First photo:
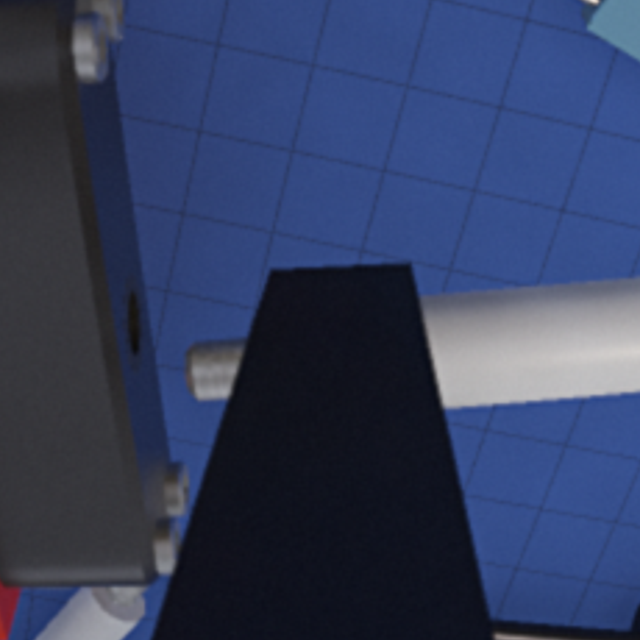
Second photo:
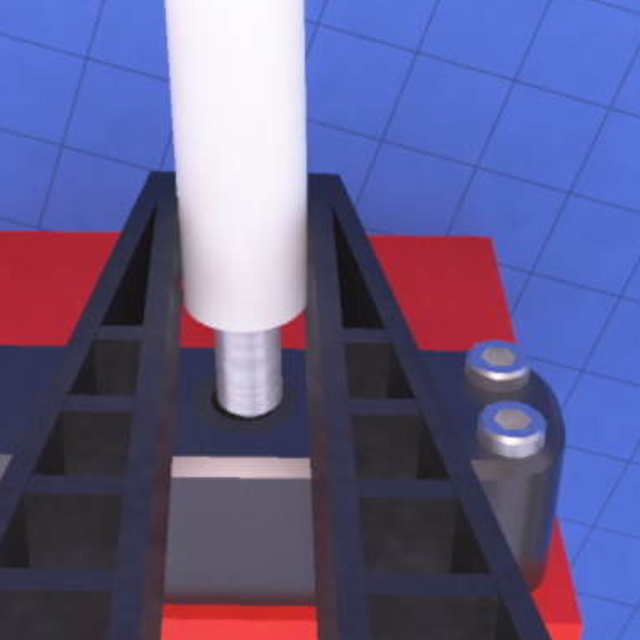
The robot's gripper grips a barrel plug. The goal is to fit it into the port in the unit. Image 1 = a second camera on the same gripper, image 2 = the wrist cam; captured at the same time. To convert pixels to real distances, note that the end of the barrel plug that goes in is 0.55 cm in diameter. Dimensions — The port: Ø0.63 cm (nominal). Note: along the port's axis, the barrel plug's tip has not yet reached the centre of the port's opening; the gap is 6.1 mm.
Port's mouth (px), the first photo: (133, 323)
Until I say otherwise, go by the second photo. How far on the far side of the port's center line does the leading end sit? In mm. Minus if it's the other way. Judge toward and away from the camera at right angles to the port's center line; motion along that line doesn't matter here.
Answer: -8
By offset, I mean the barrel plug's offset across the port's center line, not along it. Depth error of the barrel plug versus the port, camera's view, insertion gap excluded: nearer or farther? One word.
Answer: nearer
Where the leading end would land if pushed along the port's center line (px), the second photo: (249, 458)
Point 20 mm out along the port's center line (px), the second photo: (247, 213)
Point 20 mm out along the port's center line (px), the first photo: (341, 313)
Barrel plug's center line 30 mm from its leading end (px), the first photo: (519, 344)
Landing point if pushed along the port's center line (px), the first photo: (122, 374)
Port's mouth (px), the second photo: (244, 399)
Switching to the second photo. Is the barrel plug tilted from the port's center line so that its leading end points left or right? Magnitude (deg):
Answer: Right, 2°
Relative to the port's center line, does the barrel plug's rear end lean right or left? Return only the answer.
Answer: Left
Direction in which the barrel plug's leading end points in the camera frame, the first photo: [-0.99, 0.08, 0.06]
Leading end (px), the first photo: (188, 372)
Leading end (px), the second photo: (250, 402)
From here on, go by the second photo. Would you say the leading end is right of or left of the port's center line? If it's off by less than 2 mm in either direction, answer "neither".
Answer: neither
